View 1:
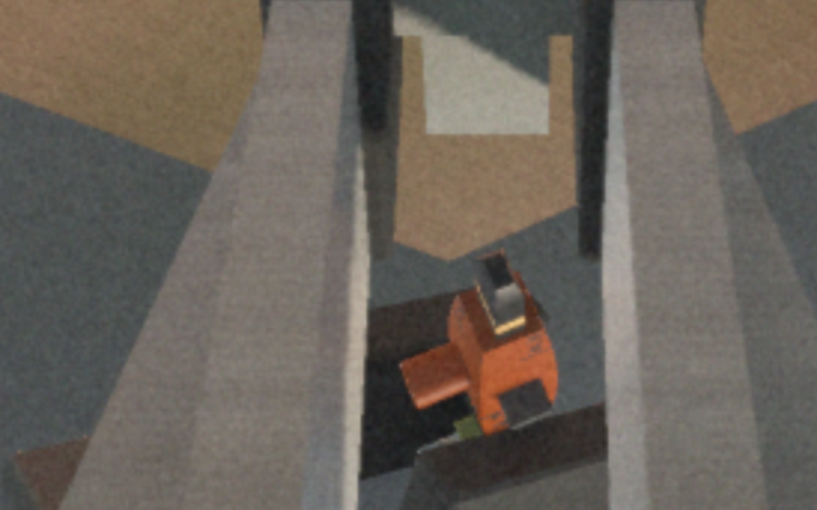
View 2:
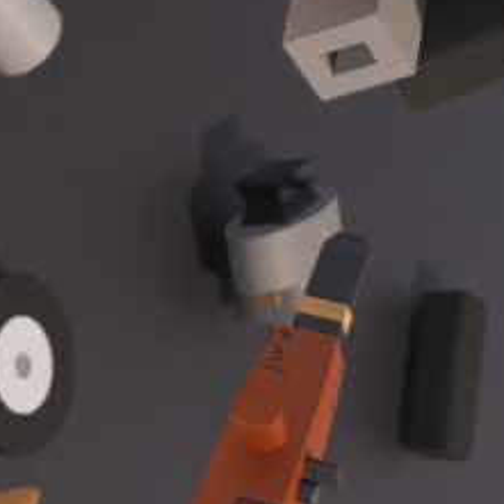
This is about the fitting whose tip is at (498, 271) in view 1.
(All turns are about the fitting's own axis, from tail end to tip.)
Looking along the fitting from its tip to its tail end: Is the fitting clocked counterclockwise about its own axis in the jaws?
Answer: no
